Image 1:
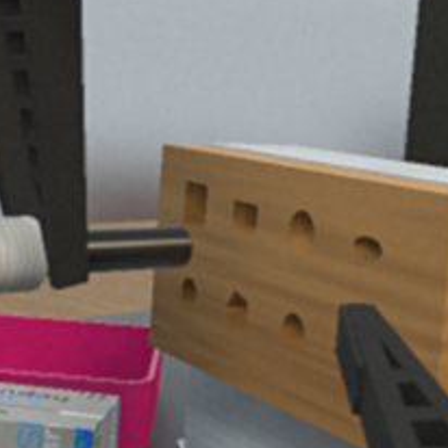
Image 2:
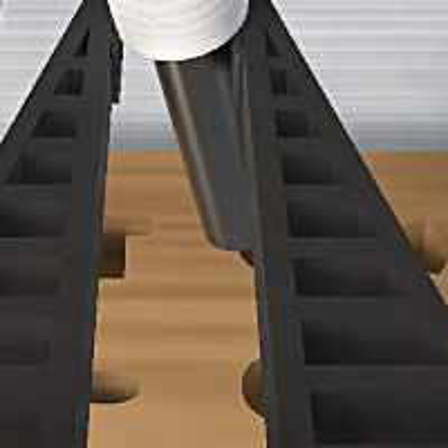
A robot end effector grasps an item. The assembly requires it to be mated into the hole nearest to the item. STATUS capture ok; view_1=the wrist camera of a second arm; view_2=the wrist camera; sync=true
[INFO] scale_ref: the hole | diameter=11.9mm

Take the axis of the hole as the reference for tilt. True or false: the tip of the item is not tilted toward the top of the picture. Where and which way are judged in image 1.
False

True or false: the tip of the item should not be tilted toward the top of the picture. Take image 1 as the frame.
True

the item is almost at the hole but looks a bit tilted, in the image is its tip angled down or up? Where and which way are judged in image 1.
its tip is angled up.

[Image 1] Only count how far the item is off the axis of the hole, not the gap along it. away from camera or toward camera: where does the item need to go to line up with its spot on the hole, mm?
away from camera, 7 mm

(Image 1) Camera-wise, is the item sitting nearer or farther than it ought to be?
nearer

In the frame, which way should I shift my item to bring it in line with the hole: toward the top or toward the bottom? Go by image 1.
top

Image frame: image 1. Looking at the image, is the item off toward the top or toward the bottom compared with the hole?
It's off toward the bottom of the image.

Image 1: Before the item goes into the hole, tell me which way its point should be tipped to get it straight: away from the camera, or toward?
Toward
